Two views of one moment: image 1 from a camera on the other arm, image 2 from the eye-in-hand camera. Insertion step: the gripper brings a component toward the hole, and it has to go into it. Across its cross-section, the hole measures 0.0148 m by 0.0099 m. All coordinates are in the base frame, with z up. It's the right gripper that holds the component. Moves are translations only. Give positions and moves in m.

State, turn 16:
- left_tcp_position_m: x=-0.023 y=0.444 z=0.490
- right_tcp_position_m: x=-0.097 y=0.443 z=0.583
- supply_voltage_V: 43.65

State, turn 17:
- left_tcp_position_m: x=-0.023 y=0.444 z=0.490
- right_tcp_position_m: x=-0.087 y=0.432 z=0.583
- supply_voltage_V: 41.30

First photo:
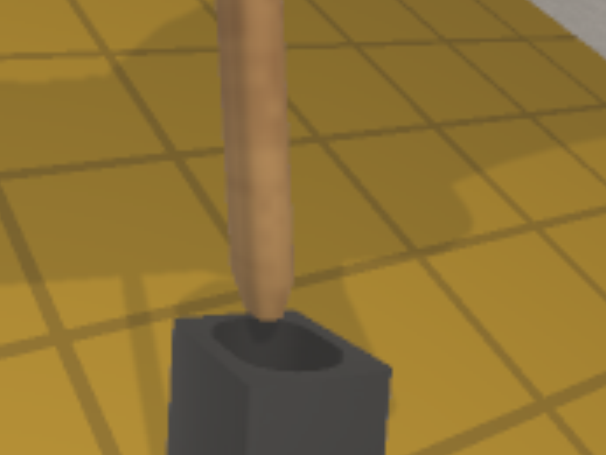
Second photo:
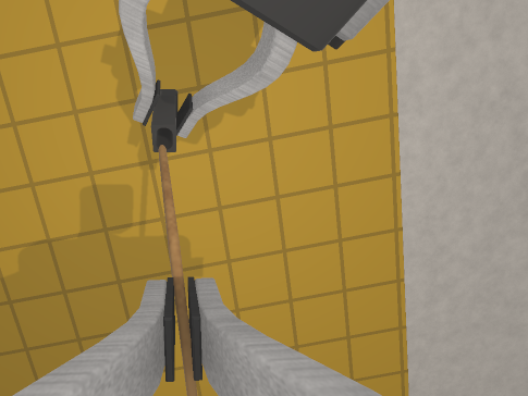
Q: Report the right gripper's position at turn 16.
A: x=-0.097 y=0.443 z=0.583

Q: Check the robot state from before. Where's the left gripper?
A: x=-0.023 y=0.444 z=0.490

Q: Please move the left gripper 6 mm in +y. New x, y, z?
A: x=-0.023 y=0.450 z=0.490
